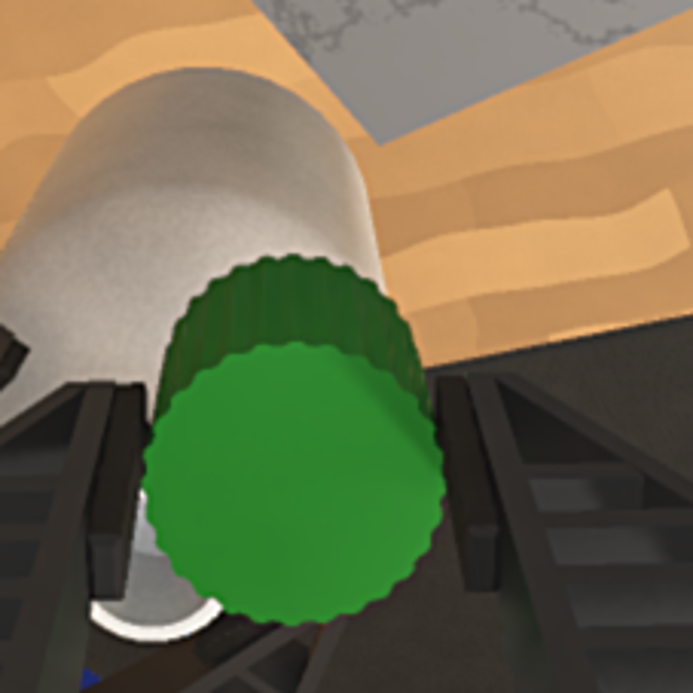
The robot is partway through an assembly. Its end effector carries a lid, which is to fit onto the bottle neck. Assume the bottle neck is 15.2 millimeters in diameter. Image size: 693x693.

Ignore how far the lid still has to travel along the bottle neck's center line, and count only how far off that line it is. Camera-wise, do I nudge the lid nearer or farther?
farther
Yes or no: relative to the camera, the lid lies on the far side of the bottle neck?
No
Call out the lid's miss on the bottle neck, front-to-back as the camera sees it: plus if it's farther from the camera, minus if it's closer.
-19.6 mm
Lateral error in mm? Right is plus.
10.5 mm
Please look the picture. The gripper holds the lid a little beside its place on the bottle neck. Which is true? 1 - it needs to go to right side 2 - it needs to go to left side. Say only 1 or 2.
2
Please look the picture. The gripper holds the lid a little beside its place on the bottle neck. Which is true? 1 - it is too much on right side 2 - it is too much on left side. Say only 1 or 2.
1
